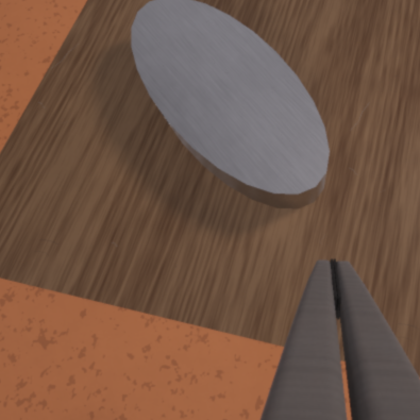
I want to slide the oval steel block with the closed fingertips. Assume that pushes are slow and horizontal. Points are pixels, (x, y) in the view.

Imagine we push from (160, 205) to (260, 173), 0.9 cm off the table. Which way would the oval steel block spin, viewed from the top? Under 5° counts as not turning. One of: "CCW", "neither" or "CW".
CCW
